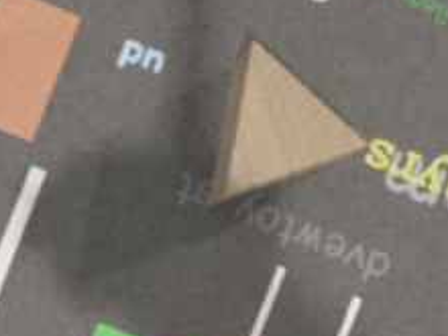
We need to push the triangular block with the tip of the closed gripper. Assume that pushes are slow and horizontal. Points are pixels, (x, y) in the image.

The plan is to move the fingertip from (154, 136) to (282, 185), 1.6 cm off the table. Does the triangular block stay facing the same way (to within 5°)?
No
